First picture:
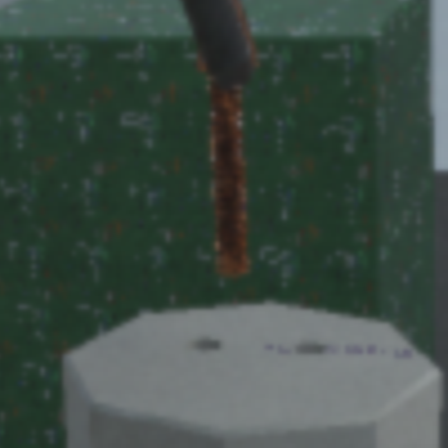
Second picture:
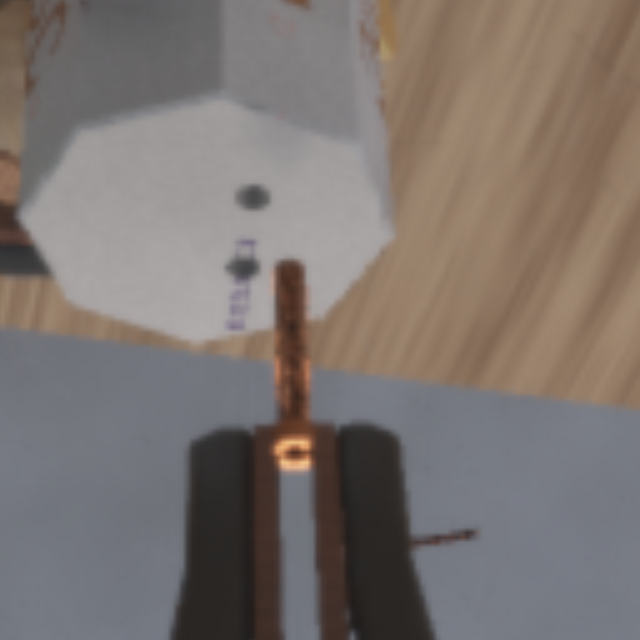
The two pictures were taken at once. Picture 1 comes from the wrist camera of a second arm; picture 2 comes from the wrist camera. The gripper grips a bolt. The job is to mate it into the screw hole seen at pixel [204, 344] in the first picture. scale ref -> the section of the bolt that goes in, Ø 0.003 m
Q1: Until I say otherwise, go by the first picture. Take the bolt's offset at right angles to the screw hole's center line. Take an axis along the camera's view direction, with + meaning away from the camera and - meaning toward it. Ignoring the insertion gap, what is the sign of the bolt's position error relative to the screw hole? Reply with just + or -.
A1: +

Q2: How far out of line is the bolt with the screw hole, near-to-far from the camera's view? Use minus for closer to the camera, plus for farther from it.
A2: +3 mm

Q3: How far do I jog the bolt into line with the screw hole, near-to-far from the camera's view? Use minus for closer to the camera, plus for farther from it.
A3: -3 mm

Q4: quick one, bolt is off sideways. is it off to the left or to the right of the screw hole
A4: to the right
